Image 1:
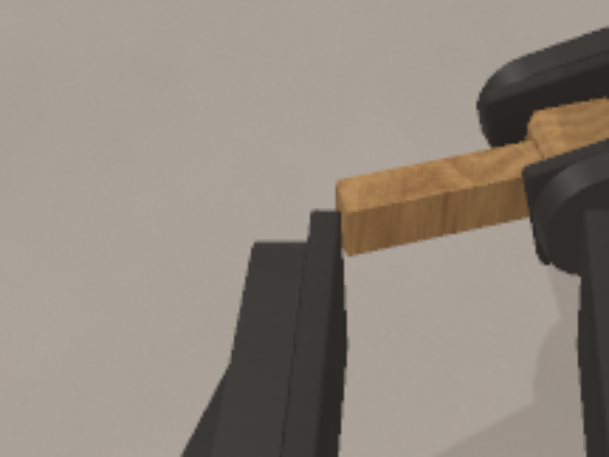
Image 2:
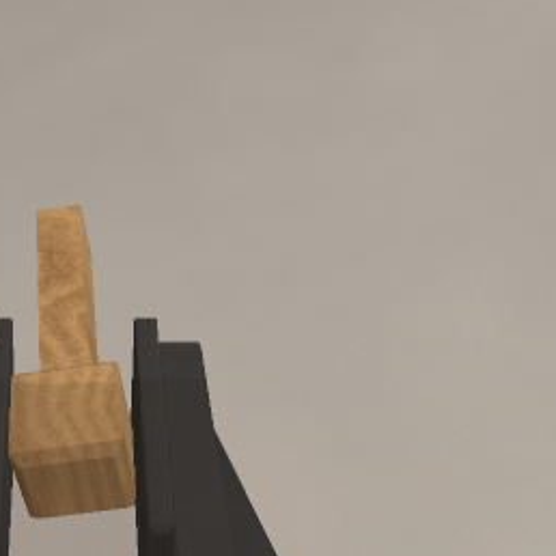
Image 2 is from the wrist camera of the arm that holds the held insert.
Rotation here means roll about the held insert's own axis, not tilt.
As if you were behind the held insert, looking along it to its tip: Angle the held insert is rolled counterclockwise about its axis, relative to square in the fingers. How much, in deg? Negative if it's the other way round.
10
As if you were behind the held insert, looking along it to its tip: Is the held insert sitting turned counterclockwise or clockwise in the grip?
Counterclockwise
